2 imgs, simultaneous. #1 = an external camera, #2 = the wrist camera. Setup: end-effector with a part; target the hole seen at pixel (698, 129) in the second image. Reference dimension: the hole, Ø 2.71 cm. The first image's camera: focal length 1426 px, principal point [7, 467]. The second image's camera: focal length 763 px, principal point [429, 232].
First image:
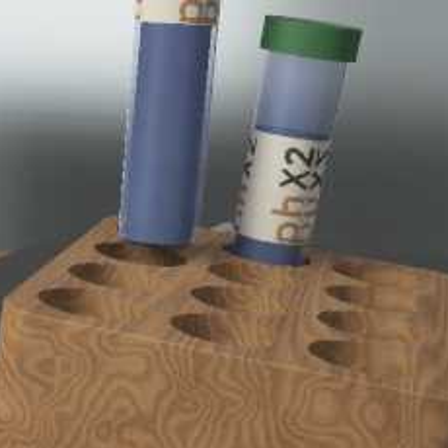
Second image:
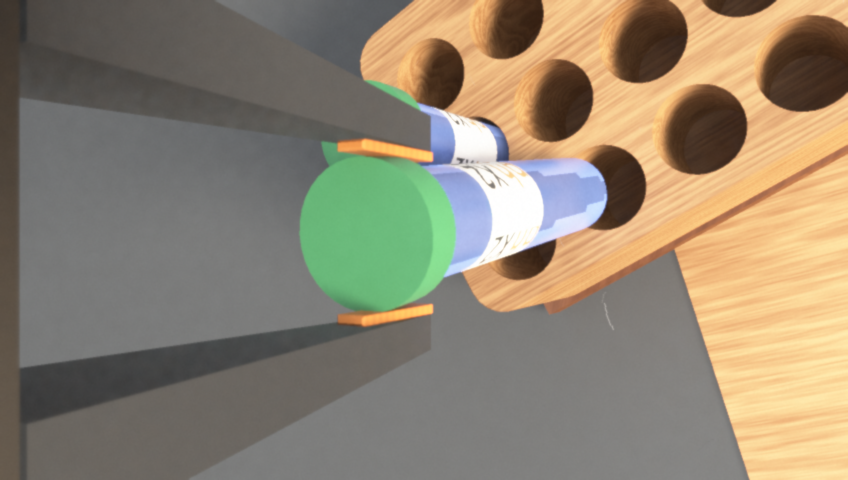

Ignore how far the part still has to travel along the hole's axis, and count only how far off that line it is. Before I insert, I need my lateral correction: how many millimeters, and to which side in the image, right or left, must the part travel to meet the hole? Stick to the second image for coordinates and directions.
38.2 mm, right
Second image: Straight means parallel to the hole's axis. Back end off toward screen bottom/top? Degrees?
Toward screen bottom, 6°
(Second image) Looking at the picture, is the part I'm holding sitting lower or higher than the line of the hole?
lower
